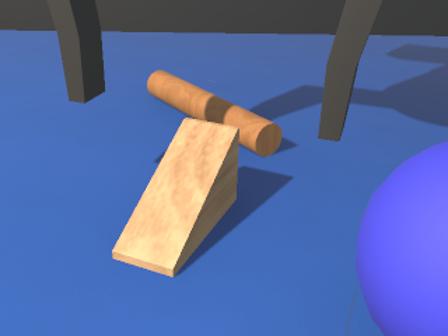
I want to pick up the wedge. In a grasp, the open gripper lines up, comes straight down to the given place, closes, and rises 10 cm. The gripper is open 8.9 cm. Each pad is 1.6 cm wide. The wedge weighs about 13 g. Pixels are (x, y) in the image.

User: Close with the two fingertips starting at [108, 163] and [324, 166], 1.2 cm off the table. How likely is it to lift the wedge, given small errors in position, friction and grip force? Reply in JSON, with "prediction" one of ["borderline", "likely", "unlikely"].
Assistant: {"prediction": "borderline"}
